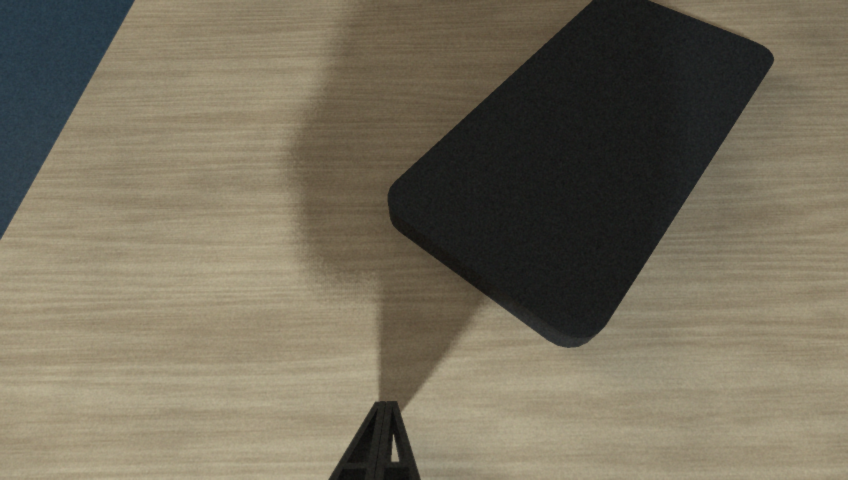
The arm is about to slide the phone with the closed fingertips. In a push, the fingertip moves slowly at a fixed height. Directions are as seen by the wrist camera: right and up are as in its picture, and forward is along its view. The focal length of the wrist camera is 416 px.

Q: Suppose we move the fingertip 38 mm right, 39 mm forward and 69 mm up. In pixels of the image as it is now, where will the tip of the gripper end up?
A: [503, 175]

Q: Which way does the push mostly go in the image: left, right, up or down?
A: up

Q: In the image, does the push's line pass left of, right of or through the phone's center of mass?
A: Left of it

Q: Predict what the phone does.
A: It slides, and turns clockwise by about 10° (seen from above).
